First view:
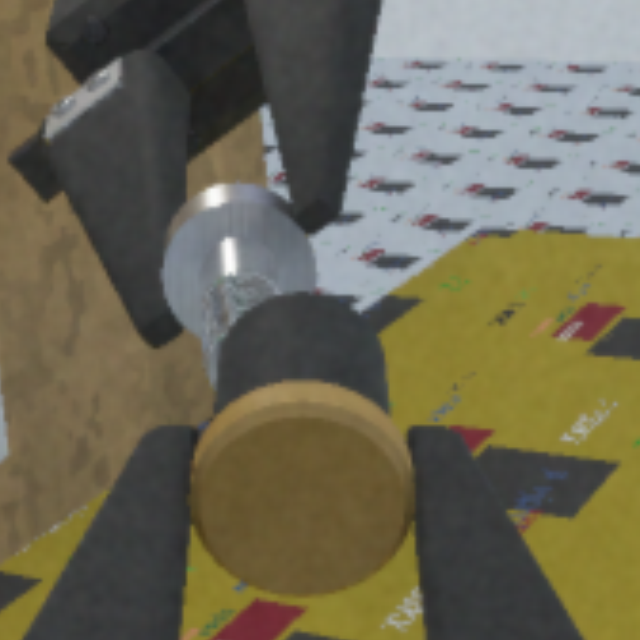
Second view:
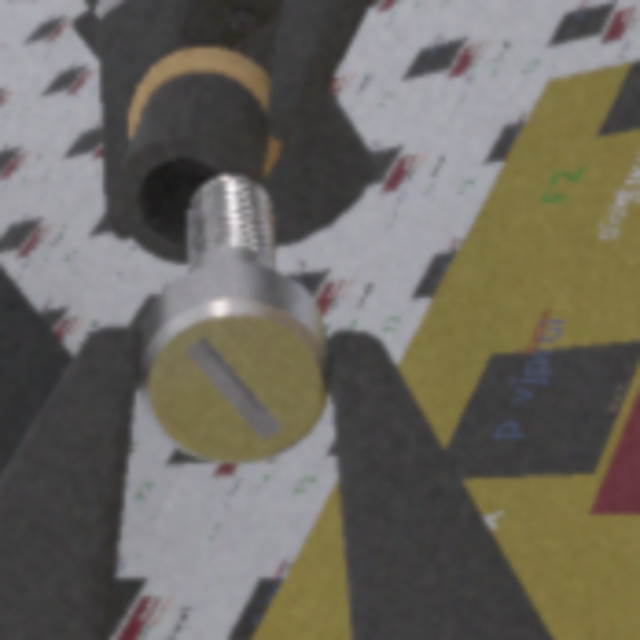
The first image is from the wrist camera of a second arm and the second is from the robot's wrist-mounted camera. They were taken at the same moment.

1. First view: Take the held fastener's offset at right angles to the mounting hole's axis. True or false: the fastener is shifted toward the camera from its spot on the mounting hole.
False

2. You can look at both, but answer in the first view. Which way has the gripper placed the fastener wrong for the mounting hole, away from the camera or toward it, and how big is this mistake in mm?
Away from the camera, 2.7 mm.
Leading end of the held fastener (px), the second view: (231, 211)

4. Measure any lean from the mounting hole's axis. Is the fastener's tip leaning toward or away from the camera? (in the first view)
It's leaning toward the camera.

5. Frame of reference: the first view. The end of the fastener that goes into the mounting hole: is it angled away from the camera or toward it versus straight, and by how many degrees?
Toward the camera, 4.8°
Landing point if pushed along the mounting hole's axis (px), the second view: (234, 194)
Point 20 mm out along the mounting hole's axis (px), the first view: (301, 286)
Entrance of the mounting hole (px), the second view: (185, 202)
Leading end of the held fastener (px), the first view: (249, 367)

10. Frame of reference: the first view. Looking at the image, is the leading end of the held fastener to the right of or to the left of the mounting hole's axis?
Left

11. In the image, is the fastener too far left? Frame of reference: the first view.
Yes
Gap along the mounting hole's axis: 0.0047 m

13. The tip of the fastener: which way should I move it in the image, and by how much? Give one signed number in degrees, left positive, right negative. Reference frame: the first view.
3.6°

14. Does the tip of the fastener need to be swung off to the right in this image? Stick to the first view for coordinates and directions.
No.
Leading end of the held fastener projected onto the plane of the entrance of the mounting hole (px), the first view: (248, 388)
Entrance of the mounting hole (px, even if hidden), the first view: (301, 367)
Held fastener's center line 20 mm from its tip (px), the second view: (233, 296)
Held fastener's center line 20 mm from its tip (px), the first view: (242, 302)
